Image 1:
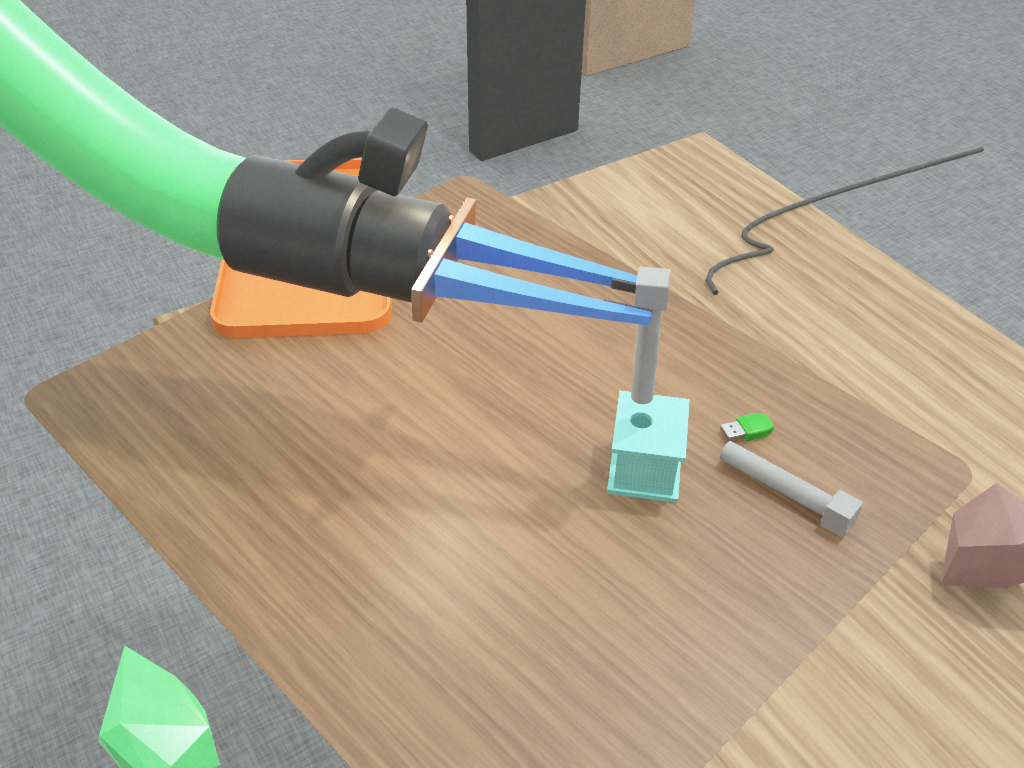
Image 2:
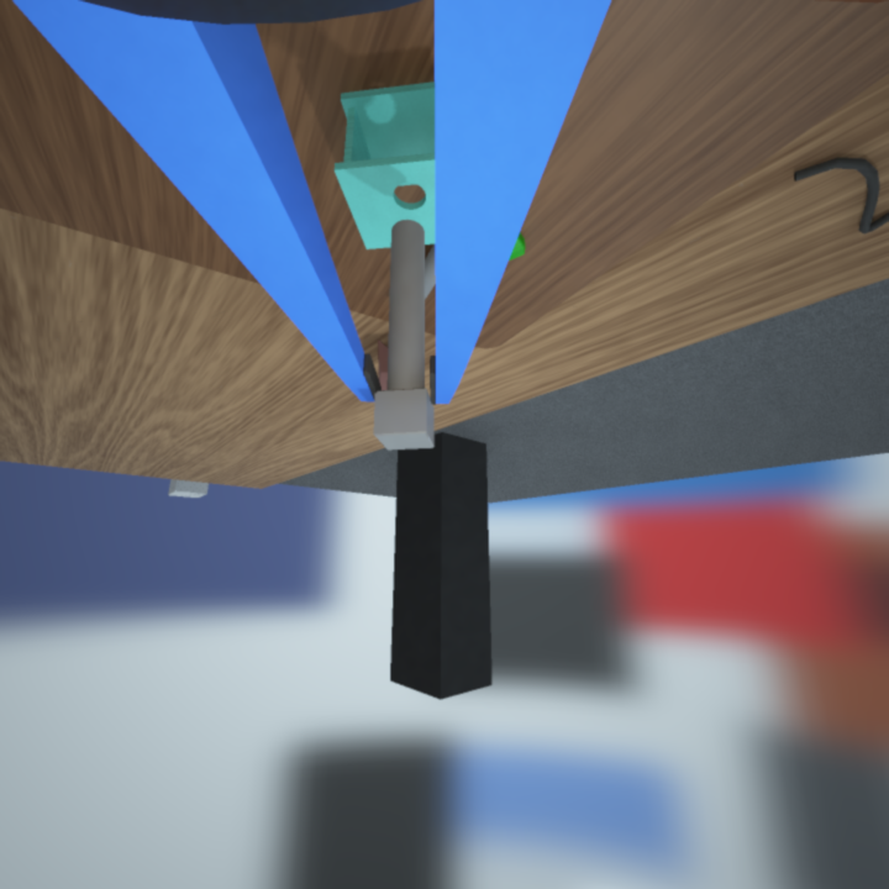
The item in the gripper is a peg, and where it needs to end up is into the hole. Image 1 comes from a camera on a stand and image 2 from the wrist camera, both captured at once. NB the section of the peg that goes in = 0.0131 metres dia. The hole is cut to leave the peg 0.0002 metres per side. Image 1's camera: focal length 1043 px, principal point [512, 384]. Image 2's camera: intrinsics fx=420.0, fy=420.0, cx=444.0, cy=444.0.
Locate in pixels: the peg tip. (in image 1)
[642, 396]

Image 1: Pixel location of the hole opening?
[641, 420]

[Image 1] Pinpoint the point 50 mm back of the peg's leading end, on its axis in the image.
[648, 330]

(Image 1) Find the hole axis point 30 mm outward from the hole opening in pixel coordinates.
[646, 383]

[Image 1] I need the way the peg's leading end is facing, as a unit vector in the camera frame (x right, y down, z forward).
[0.01, 0.75, 0.67]

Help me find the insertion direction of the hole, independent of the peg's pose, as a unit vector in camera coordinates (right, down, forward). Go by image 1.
[-0.01, 0.73, 0.68]

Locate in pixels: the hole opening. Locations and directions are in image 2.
[409, 196]

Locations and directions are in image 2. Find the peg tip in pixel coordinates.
[408, 232]

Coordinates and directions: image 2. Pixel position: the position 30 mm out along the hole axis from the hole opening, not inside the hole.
[407, 258]

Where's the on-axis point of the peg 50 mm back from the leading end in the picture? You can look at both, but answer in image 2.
[406, 345]

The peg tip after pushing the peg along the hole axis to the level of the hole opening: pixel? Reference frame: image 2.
[409, 193]

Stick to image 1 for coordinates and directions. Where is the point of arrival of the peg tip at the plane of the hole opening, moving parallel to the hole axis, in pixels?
[638, 419]

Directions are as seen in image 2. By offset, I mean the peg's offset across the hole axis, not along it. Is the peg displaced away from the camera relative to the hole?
No

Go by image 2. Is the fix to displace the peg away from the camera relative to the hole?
Yes

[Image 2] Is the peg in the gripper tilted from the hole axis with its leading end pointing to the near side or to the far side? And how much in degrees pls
Far side, 2°

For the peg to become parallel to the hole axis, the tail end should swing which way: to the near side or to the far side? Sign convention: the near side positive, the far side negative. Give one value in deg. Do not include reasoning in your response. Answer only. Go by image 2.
-2
